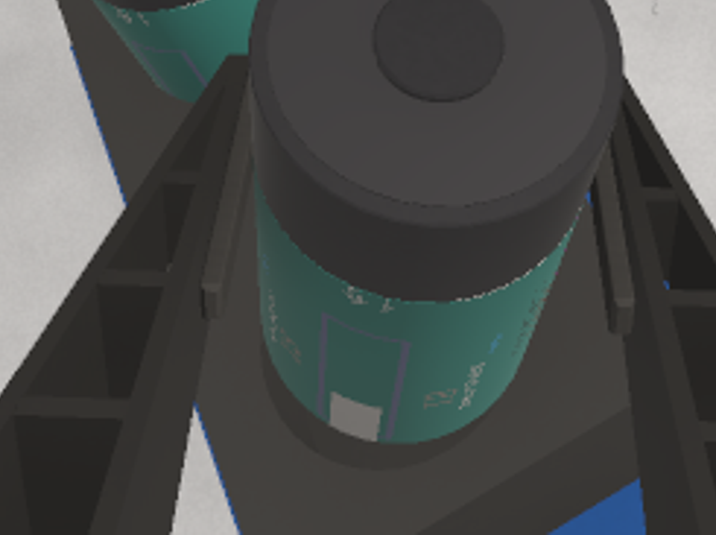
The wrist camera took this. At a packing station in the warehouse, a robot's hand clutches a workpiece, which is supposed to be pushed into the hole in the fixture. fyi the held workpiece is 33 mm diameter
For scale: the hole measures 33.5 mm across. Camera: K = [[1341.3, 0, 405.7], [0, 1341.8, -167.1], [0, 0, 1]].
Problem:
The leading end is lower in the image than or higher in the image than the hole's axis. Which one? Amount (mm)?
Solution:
higher, 1 mm

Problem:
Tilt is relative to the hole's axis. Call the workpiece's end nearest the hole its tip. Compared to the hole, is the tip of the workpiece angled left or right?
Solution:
Left.
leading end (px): [396, 301]
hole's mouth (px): [388, 326]
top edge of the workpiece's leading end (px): [396, 176]
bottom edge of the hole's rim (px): [387, 469]
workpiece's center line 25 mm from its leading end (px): [409, 216]
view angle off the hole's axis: 25°
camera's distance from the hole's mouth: 17.8 cm
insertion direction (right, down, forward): [0.24, 0.63, 0.74]
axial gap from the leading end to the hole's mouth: 5 mm
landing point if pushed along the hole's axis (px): [405, 316]
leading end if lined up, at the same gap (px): [378, 312]
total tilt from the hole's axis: 18°
